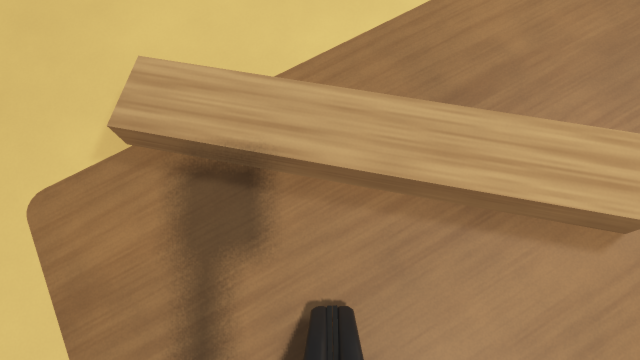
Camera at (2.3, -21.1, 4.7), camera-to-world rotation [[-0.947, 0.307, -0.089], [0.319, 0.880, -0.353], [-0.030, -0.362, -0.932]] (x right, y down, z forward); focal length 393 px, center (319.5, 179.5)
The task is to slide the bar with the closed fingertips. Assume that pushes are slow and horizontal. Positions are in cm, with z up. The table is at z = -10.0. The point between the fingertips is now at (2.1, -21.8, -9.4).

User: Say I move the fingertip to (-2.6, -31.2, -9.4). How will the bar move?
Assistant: It slides, and turns clockwise by about 20° (seen from above).
